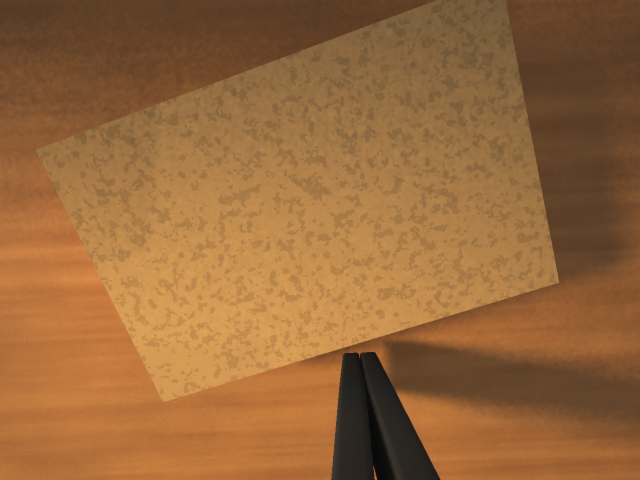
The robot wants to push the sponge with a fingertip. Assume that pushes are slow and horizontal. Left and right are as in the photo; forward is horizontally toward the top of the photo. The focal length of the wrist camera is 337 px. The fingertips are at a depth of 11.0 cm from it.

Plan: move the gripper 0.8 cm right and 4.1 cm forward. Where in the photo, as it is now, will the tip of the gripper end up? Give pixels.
[390, 259]

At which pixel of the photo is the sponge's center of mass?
[310, 210]

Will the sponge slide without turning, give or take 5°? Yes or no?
No
